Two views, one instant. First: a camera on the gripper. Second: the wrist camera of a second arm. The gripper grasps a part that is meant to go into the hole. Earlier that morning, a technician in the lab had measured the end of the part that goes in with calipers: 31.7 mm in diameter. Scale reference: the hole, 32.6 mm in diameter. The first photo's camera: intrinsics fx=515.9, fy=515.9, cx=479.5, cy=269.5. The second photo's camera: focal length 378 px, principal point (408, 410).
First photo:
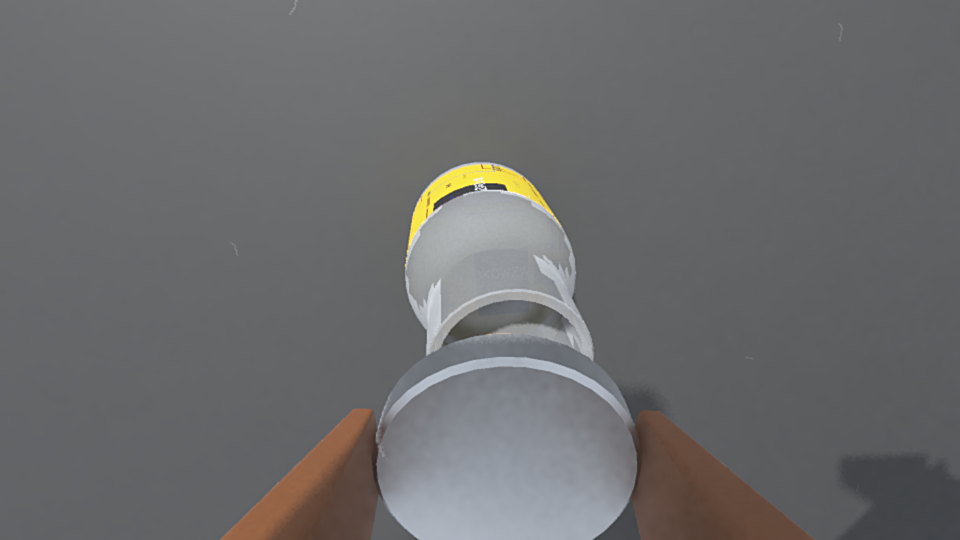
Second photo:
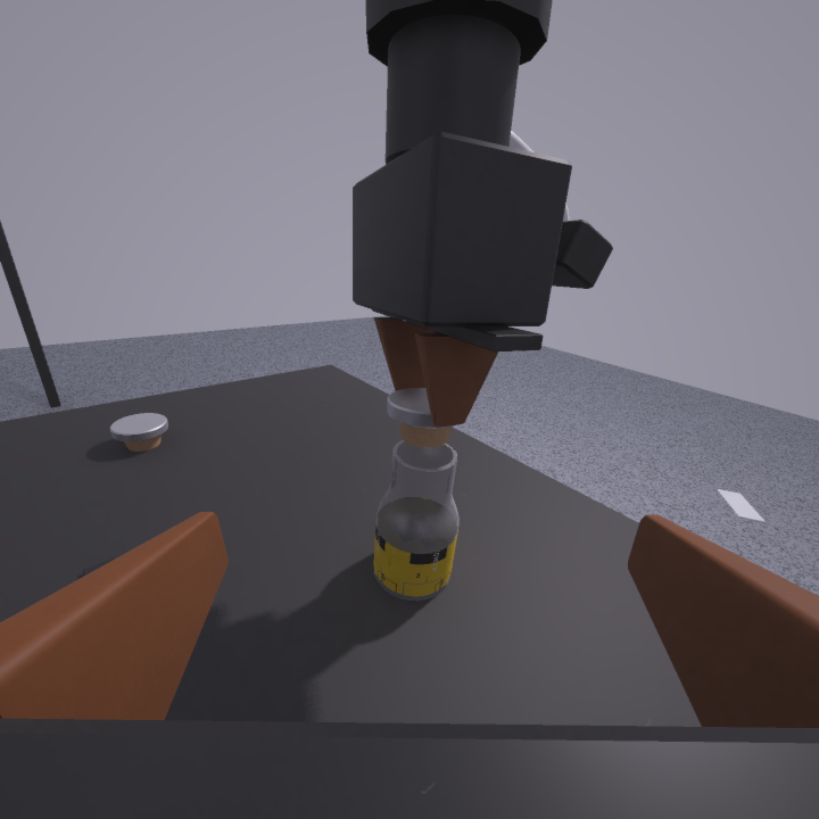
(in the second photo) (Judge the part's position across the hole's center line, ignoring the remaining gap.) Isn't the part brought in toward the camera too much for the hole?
No

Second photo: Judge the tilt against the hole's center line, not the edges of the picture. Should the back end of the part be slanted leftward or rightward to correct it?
It should be slanted rightward.

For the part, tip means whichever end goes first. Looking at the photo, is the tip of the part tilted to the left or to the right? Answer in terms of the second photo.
To the right.

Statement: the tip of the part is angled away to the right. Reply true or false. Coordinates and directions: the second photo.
true

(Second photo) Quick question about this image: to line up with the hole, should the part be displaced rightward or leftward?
It should be displaced rightward.

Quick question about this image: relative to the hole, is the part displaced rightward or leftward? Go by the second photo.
It's displaced leftward.

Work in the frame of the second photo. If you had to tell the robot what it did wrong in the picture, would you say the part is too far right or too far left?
I'd say it's too far left.

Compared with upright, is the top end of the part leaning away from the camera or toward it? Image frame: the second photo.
away

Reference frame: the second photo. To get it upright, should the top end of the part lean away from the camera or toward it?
toward
